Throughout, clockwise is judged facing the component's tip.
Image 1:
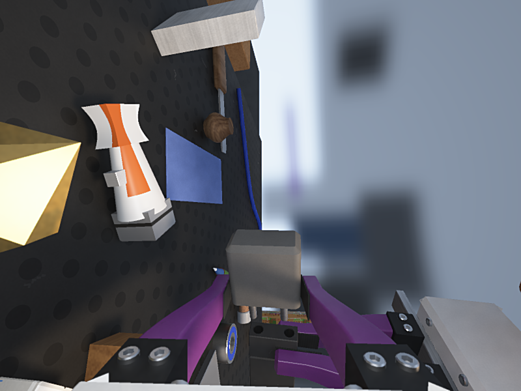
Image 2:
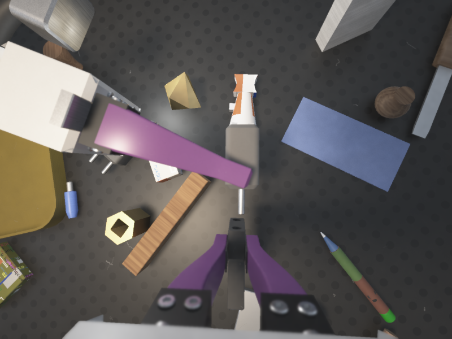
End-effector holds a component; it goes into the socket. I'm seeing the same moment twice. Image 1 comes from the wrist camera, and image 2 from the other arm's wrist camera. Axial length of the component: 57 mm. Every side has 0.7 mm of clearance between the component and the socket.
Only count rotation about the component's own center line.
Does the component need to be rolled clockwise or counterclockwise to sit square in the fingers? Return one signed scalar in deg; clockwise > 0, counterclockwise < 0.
6.0
